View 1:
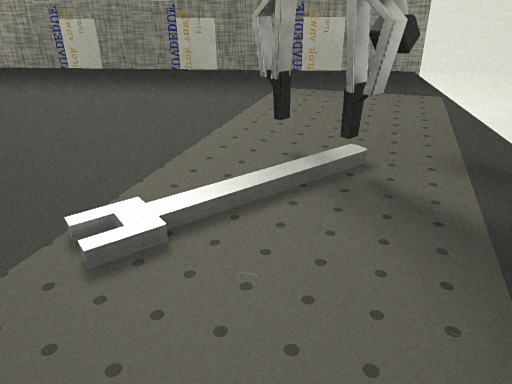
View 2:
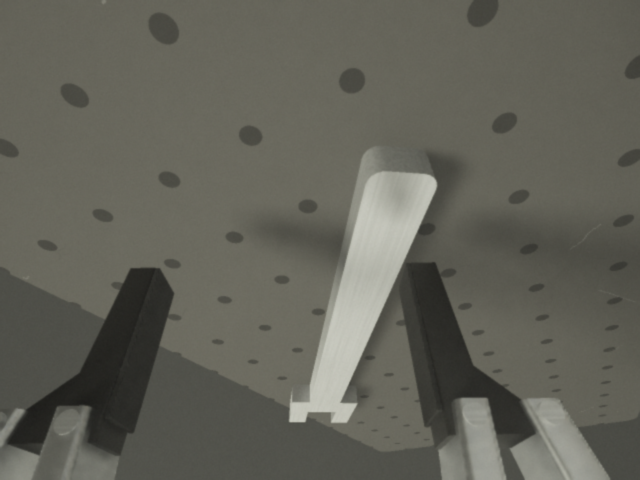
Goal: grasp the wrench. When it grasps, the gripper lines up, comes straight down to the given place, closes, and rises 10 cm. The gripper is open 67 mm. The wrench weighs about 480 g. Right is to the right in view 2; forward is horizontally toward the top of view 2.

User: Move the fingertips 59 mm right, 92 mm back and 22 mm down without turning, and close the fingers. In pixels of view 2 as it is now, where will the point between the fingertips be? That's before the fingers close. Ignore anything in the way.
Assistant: (413, 344)

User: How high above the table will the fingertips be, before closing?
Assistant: 6 mm

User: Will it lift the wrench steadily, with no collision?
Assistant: No.
